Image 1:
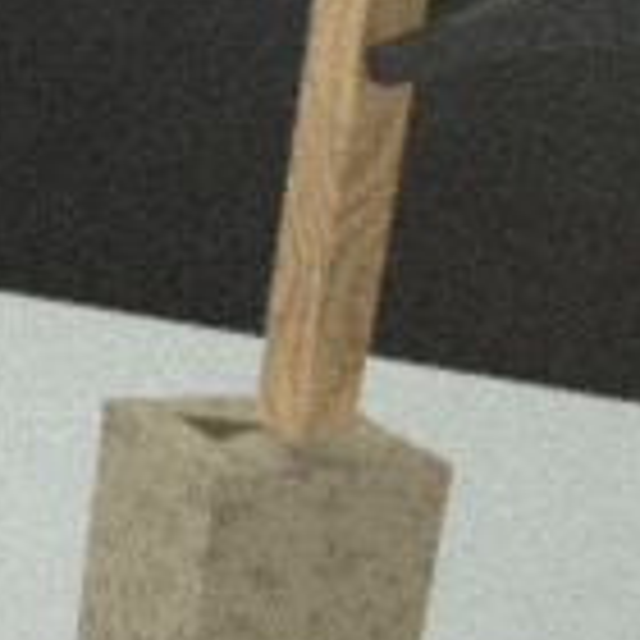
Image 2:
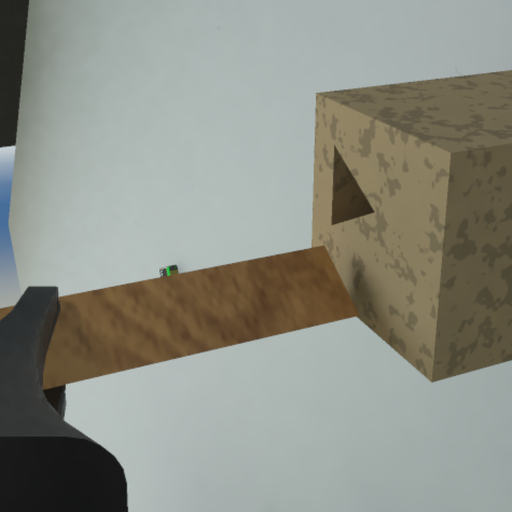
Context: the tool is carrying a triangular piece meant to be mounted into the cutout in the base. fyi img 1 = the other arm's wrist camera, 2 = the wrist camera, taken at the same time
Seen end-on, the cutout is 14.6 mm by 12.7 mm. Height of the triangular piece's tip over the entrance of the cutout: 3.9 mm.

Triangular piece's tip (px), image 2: x=334, y=291

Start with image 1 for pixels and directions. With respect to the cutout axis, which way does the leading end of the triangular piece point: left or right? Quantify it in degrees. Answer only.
0°
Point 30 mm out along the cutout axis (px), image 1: x=251, y=204
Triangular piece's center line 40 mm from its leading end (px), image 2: x=96, y=343
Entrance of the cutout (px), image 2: x=346, y=194
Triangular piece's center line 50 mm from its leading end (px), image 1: x=364, y=30
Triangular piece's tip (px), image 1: x=302, y=430

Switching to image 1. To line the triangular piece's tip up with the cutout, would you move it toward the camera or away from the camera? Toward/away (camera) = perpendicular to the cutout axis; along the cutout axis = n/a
Away
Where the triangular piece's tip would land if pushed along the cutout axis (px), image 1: x=297, y=458
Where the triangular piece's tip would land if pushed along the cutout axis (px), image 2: x=354, y=287
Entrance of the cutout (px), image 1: x=219, y=426
